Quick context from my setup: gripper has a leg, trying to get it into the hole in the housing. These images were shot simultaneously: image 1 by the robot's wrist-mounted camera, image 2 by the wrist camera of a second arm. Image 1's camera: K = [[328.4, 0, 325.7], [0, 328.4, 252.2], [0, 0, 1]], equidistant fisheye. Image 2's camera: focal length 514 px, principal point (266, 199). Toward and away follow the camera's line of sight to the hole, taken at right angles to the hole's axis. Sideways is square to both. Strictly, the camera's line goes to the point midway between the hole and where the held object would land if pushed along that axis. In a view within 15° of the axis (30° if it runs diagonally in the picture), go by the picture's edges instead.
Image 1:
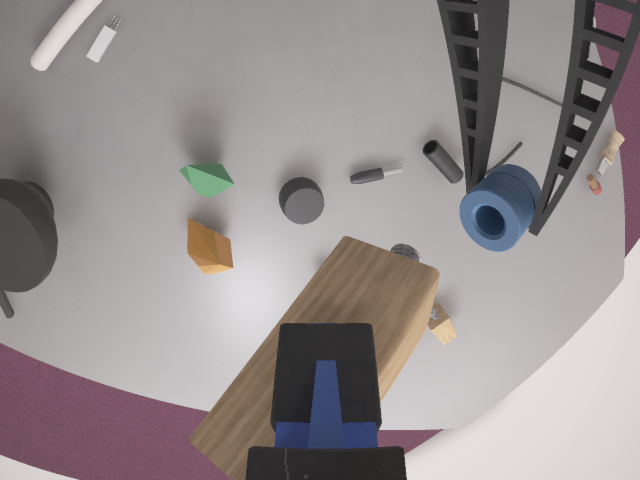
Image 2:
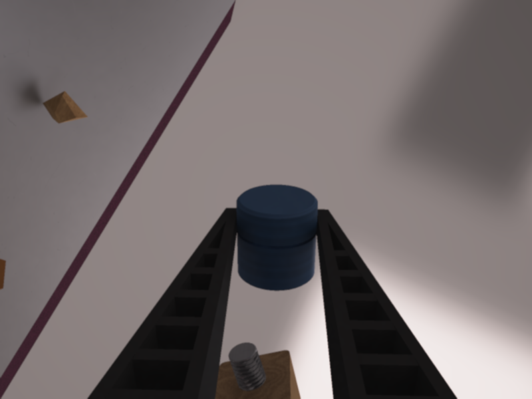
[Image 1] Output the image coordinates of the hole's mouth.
(488, 222)

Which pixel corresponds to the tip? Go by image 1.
(406, 256)

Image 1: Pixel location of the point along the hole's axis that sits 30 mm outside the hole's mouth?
(438, 274)

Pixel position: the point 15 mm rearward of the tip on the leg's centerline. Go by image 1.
(383, 292)

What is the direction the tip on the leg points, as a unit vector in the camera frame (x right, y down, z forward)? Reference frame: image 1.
[0.55, -0.62, 0.56]

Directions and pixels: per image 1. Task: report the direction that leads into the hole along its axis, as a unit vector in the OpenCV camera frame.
[0.75, -0.53, 0.40]

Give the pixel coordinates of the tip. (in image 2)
(242, 351)

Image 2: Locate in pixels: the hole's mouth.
(276, 270)

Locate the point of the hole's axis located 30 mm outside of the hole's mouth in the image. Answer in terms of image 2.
(274, 348)

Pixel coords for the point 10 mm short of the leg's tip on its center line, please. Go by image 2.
(250, 374)

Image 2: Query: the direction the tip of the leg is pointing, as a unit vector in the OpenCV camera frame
[-0.26, -0.90, -0.35]

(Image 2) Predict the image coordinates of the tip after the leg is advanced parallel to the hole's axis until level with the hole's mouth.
(240, 270)

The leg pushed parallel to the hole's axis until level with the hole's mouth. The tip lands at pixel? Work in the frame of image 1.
(461, 207)

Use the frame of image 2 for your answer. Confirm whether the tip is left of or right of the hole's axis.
Left

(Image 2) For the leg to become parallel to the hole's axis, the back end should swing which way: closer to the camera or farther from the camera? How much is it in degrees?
2° farther

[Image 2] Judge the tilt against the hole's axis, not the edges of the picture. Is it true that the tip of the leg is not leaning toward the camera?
Yes
